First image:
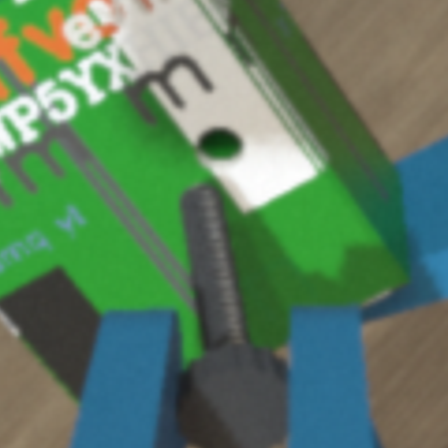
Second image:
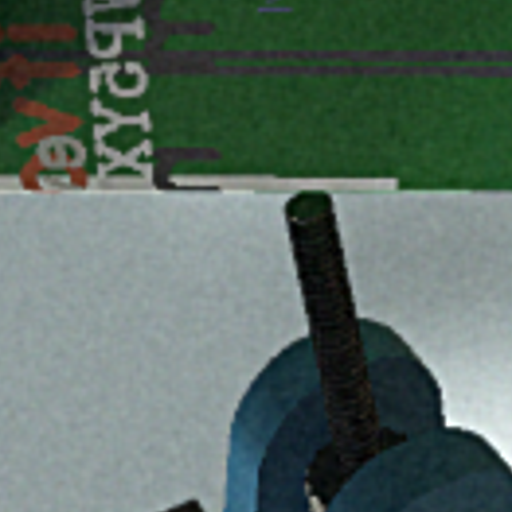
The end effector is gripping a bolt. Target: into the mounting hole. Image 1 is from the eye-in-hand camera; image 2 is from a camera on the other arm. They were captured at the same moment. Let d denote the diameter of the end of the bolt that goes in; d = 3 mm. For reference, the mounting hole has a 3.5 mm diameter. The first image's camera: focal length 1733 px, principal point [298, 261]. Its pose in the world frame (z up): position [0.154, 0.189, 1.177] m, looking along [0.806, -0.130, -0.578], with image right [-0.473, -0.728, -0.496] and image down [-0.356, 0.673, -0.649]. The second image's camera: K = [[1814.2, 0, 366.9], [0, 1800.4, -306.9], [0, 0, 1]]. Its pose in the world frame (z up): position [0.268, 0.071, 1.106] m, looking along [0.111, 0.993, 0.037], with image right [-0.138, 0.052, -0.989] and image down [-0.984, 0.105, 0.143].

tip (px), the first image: [200, 200]
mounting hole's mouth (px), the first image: [219, 148]
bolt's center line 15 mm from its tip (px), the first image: [227, 348]
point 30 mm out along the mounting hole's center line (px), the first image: [197, 417]
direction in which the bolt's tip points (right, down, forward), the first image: [-0.15, -0.61, 0.78]
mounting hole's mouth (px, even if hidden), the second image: [303, 134]
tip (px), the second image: [307, 203]
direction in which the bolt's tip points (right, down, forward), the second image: [-0.17, -0.94, -0.30]
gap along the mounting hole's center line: 6 mm
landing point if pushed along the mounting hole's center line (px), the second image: [305, 120]
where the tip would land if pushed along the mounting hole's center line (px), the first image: [204, 158]
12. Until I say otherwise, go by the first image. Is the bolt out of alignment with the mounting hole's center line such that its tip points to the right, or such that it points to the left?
left
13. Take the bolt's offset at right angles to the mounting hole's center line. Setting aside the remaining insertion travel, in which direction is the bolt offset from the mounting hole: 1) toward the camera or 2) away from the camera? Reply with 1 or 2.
2
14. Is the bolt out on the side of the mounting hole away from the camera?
Yes
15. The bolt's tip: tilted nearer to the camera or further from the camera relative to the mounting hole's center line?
nearer
